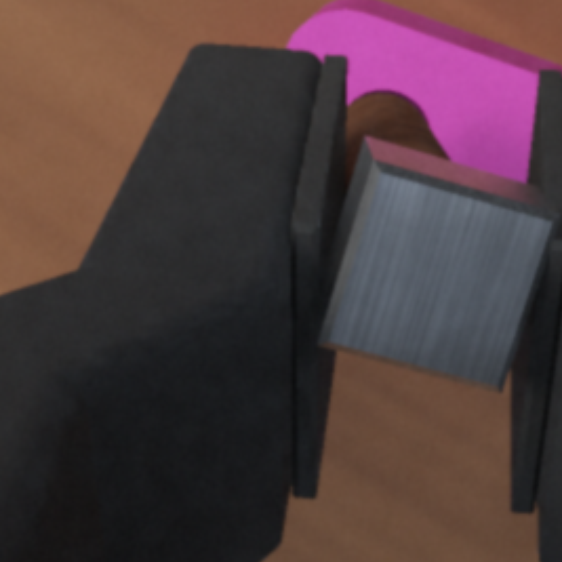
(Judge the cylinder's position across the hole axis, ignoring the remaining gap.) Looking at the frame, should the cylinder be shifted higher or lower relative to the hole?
Lower
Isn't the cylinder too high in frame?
Yes
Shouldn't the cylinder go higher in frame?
No
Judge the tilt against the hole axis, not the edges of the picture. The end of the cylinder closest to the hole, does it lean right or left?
It leans left.
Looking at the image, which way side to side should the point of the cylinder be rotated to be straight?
Right
